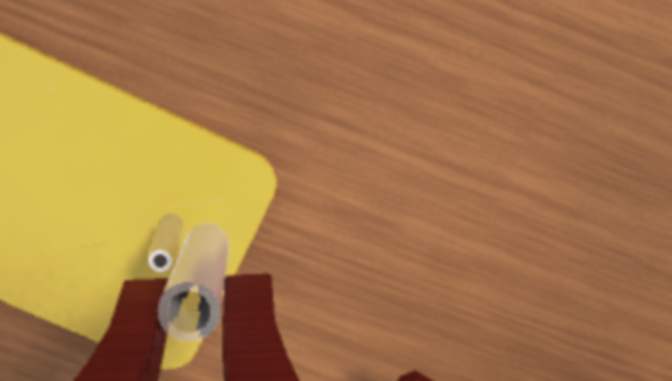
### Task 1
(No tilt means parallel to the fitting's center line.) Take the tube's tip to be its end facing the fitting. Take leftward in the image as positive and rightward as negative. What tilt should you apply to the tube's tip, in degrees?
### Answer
2°
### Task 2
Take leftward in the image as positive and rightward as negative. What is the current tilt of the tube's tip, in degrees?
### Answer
-2°
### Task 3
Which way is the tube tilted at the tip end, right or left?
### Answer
Right
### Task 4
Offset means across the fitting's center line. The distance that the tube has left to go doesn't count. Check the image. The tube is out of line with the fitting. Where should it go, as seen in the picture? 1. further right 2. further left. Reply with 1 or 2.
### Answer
2
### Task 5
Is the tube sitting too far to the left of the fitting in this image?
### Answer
No
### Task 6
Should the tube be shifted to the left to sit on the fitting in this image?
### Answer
Yes
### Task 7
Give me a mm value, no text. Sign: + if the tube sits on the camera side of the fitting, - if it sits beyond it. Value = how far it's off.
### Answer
5.7
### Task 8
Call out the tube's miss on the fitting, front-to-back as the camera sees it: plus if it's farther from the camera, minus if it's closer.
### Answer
-5.7 mm
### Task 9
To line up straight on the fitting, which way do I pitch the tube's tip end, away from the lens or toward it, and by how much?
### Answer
Toward the lens, 5°
